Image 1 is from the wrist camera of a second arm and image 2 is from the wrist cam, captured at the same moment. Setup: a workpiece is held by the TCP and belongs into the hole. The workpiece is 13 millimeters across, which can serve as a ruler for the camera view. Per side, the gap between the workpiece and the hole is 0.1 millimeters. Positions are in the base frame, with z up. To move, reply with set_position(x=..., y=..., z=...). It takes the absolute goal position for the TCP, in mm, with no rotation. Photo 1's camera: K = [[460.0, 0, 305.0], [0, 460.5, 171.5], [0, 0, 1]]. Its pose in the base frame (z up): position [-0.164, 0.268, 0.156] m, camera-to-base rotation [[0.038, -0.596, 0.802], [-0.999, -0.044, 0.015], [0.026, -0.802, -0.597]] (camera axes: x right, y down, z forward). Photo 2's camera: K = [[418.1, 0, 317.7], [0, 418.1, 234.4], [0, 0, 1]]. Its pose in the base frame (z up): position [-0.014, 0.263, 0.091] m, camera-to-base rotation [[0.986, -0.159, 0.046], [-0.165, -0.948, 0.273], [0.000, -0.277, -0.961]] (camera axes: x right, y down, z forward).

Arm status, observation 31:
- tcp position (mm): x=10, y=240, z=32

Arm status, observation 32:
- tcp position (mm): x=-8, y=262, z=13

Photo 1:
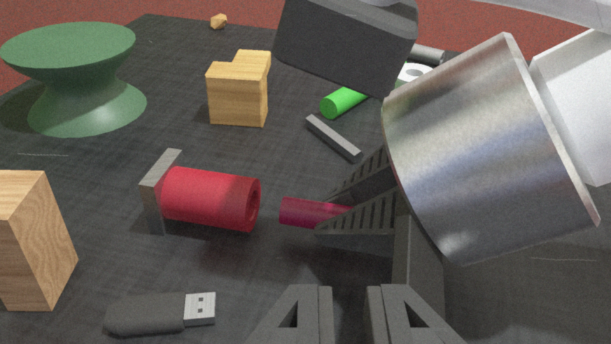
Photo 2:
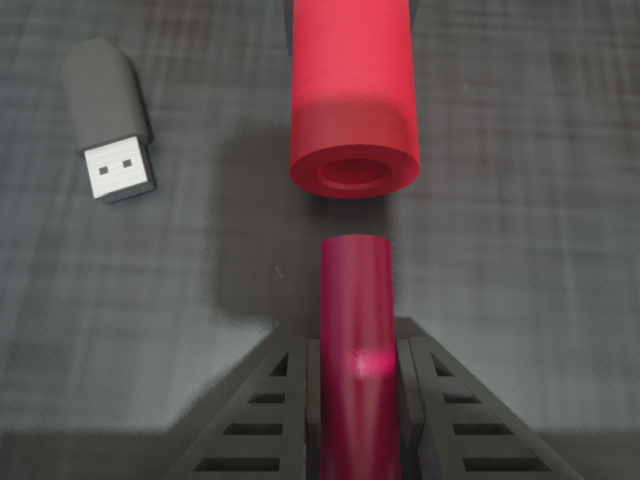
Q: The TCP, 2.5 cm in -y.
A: set_position(x=-8, y=237, z=13)
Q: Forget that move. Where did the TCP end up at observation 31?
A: x=10, y=240, z=32
